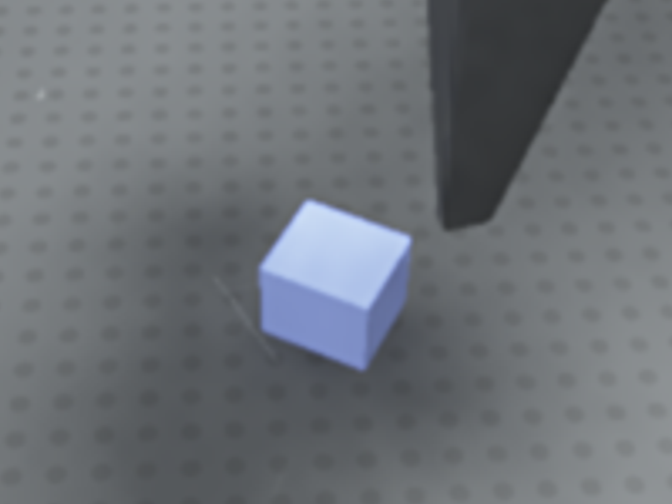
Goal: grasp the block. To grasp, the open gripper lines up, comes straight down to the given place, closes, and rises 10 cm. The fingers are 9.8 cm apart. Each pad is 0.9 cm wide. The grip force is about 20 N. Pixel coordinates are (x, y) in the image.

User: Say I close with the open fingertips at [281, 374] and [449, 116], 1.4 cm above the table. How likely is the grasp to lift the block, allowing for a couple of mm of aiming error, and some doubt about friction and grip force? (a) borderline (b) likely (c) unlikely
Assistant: b
